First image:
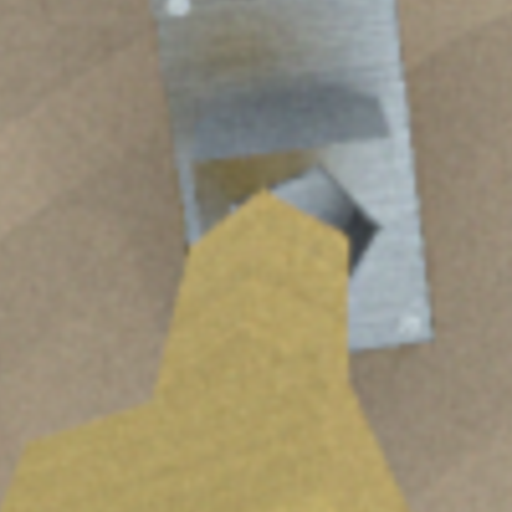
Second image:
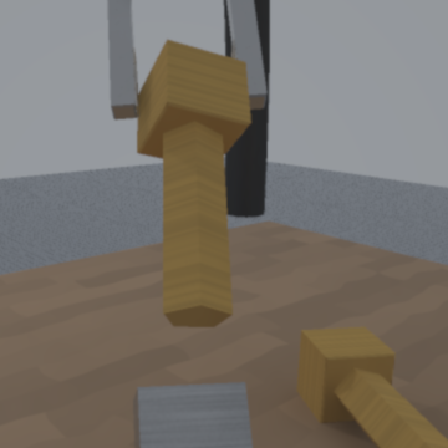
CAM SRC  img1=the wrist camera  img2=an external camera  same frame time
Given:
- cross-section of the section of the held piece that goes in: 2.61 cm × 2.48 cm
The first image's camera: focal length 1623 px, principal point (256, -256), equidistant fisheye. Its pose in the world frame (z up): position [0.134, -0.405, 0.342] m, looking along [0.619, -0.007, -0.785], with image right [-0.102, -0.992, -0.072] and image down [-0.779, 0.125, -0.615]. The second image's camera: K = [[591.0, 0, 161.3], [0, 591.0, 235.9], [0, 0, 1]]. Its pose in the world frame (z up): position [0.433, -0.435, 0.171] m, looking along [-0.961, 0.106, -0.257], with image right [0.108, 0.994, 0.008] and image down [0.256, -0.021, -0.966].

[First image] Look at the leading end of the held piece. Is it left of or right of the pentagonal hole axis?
left

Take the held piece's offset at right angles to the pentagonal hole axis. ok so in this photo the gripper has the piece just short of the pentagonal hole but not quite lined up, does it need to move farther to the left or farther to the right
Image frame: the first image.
farther to the right

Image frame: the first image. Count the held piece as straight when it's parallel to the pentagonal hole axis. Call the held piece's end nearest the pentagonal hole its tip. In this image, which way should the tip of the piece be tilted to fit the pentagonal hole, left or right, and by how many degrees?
Left, 3.6 degrees

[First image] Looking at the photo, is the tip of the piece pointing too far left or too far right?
It's pointing too far right.

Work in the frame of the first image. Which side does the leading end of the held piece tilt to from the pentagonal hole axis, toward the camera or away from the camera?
toward

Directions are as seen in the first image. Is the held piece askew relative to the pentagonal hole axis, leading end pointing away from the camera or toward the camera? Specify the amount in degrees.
4.4° toward

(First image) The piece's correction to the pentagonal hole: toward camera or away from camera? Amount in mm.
Away from camera, 4.6 mm.

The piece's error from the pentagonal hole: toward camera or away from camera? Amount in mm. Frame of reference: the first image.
Toward camera, 4.6 mm.

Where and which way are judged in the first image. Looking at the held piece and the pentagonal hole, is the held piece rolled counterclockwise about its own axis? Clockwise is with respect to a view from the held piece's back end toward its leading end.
yes
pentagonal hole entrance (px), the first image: (303, 241)
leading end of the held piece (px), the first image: (270, 264)
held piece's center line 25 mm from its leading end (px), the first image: (263, 326)
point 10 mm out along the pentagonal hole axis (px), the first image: (305, 258)
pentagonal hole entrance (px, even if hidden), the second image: (185, 392)
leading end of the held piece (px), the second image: (197, 317)
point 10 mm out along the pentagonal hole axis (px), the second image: (183, 364)
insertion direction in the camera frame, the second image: [0.06, 0.92, -0.38]
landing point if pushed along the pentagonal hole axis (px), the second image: (203, 389)
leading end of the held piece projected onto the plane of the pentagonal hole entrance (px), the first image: (268, 220)
